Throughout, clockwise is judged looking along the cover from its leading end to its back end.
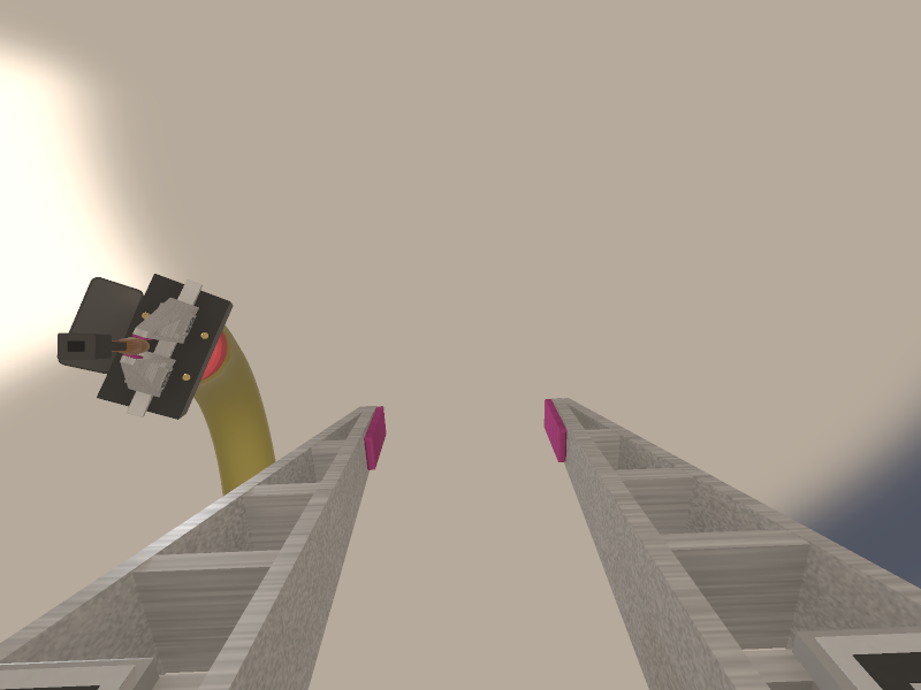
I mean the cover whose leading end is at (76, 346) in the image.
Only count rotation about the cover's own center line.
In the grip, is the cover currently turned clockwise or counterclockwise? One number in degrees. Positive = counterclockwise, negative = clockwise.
20

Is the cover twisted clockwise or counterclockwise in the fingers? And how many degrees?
counterclockwise, 20°
